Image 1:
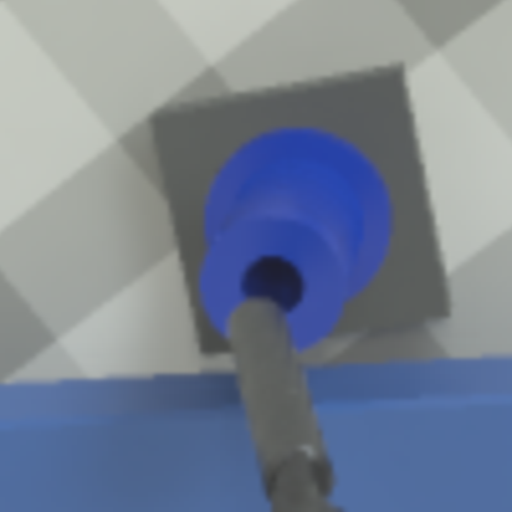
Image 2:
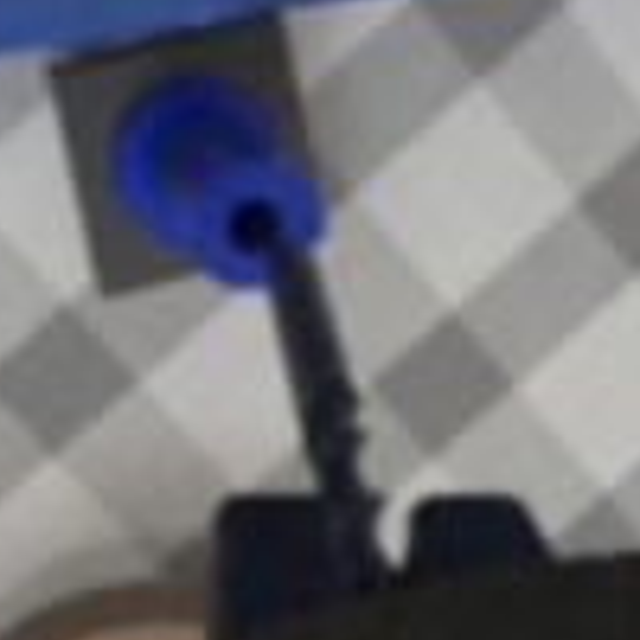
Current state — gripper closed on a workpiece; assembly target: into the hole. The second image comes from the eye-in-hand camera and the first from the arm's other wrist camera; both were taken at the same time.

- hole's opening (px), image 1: (272, 286)
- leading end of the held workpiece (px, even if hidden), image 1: (257, 325)
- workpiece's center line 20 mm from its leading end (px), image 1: (283, 422)
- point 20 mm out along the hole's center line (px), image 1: (240, 369)
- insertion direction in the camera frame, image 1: [0.21, -0.23, 0.95]
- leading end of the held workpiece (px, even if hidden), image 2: (289, 265)
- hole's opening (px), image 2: (254, 226)
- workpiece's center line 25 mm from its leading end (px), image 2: (319, 378)
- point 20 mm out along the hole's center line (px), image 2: (326, 306)
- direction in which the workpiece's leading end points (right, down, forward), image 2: [0.03, -0.24, 0.97]
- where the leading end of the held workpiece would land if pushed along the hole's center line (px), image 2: (254, 226)
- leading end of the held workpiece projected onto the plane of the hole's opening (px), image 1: (272, 285)
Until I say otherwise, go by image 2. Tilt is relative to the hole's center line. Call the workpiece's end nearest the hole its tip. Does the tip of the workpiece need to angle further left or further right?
Further left
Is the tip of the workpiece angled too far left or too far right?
Too far right
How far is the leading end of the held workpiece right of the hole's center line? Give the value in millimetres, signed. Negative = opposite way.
0.0
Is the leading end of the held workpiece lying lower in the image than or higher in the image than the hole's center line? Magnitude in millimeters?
0.1 mm lower
